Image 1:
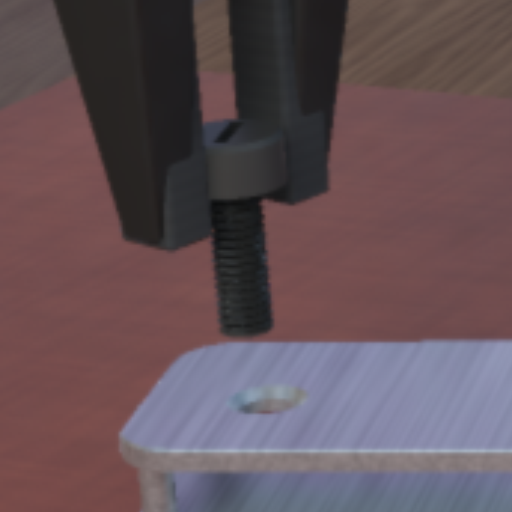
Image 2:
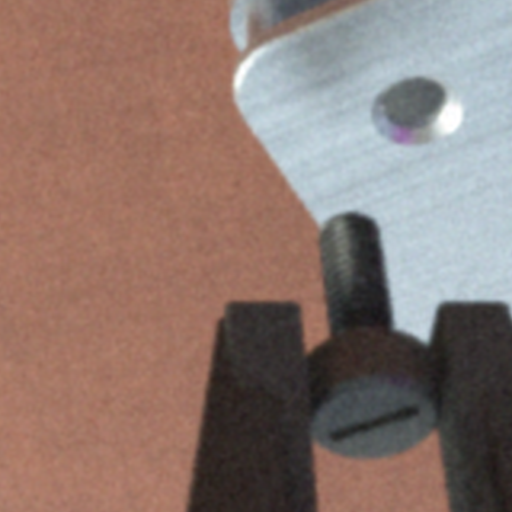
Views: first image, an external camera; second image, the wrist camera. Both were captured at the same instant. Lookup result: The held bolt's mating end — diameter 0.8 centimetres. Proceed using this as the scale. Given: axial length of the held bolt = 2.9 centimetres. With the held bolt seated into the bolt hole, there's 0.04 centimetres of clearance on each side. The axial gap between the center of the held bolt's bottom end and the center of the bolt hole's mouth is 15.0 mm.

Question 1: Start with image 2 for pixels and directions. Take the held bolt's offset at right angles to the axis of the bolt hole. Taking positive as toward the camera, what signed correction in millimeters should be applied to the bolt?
+4.4 mm
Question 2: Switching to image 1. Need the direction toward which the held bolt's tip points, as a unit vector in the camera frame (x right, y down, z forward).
[0.05, 0.95, 0.32]
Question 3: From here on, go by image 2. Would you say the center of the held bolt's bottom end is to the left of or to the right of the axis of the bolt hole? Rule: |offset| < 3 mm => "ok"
Left
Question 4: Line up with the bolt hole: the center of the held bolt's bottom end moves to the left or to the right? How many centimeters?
Right, 1.11 cm
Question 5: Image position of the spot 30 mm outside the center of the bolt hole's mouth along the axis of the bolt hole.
x=453, y=284
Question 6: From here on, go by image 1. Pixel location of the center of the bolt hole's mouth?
x=267, y=399
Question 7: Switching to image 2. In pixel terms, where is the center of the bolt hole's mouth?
x=416, y=111
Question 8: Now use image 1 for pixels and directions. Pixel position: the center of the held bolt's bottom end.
x=246, y=329
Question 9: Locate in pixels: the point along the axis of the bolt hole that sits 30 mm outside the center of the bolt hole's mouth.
x=249, y=203
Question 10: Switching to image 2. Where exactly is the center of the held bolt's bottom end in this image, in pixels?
x=349, y=232
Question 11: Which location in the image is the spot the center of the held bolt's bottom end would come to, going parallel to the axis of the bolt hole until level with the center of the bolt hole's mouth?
x=337, y=150
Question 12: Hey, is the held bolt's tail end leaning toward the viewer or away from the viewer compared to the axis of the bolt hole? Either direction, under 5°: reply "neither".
neither
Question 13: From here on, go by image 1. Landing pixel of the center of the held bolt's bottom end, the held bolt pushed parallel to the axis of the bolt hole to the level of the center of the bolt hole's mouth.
x=256, y=428
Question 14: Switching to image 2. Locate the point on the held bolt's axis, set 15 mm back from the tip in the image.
x=361, y=325
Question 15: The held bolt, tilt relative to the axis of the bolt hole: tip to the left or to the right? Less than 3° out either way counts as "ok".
ok
